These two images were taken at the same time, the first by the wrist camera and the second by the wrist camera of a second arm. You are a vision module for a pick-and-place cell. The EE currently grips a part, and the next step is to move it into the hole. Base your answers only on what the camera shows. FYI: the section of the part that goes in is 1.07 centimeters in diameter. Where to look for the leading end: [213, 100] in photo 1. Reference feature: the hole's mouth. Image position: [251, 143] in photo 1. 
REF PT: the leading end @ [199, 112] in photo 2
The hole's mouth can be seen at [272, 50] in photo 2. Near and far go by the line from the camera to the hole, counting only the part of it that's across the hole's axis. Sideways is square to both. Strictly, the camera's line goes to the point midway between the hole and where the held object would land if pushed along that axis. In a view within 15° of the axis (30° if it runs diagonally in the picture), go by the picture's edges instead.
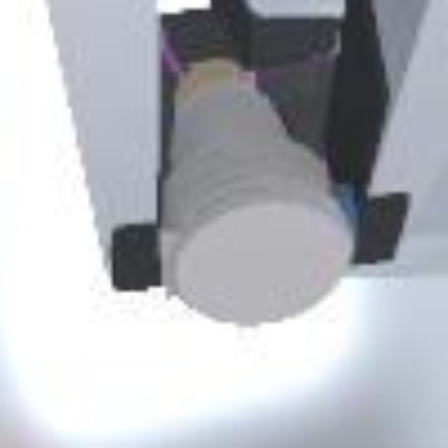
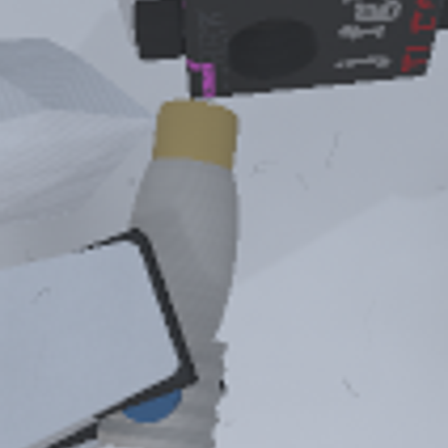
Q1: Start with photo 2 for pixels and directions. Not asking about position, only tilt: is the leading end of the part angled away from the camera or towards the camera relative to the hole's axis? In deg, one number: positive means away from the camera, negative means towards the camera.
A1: -17.4
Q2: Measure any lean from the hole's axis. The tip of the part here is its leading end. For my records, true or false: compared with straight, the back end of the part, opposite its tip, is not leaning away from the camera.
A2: False
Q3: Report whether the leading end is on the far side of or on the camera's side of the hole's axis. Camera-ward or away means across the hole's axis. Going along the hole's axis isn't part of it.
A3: far side
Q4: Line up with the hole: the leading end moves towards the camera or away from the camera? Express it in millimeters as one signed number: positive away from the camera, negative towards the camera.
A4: -8
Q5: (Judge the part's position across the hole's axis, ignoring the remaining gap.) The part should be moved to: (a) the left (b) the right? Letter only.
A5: b
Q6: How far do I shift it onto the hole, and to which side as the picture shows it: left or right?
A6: 10 mm to the right
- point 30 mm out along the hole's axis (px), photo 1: [343, 287]
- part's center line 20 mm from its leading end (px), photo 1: [233, 166]
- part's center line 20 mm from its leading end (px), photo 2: [179, 264]
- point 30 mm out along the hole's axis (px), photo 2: [303, 268]
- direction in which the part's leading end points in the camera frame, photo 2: [0.13, -0.99, -0.01]
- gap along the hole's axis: 2 mm
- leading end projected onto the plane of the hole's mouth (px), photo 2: [197, 98]
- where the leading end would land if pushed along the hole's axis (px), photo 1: [207, 90]
